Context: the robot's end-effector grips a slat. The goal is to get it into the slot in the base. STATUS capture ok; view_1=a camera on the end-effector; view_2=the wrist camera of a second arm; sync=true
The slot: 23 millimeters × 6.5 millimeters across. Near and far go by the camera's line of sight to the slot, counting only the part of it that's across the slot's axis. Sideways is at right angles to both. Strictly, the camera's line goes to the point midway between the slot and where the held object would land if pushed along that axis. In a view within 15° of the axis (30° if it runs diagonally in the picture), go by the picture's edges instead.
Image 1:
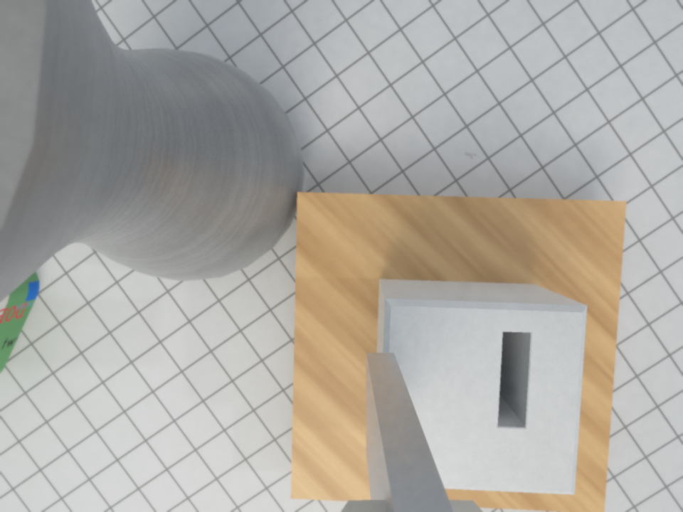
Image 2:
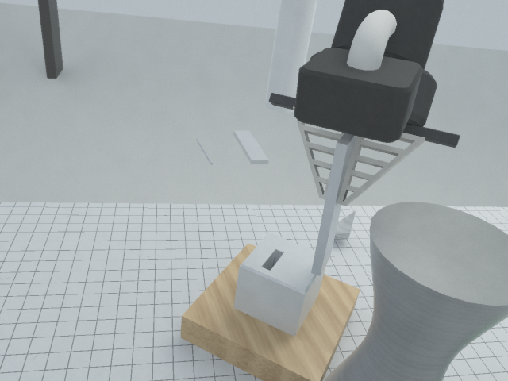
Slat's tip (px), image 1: (379, 401)
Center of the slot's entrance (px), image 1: (514, 380)
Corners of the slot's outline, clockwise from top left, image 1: (503, 331), (531, 332), (525, 428), (498, 426)
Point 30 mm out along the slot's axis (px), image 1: (562, 432)
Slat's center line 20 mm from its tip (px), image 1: (387, 440)
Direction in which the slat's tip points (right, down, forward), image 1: [0.00, -0.08, 1.00]
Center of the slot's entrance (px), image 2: (273, 259)
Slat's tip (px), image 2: (320, 265)
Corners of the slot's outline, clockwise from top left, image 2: (275, 249), (284, 252), (270, 270), (261, 266)
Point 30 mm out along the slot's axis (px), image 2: (279, 223)
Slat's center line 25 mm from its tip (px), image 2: (327, 234)
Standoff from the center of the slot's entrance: 8.1 mm
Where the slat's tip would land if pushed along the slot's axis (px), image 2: (318, 274)
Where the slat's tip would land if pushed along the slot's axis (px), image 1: (378, 390)

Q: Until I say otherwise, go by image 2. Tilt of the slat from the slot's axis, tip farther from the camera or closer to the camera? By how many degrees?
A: 0.7° closer

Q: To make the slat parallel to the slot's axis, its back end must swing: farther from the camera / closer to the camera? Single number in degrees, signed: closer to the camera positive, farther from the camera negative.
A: 0.7

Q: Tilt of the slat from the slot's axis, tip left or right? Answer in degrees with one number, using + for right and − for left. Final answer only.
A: 2.1

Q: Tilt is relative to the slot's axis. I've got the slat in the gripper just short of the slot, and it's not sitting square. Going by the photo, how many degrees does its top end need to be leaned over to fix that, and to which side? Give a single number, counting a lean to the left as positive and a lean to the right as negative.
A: -2.1°

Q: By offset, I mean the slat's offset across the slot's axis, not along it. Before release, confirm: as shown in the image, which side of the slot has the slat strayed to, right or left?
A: Right

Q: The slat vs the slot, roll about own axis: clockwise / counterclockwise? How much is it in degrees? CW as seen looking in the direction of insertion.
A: 1.6° counterclockwise

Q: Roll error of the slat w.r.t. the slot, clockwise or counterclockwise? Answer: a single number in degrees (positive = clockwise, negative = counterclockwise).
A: -1.6

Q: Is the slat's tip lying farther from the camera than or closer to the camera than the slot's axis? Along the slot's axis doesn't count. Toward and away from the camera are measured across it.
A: Closer

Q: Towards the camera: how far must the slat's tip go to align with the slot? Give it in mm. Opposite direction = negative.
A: -4.3
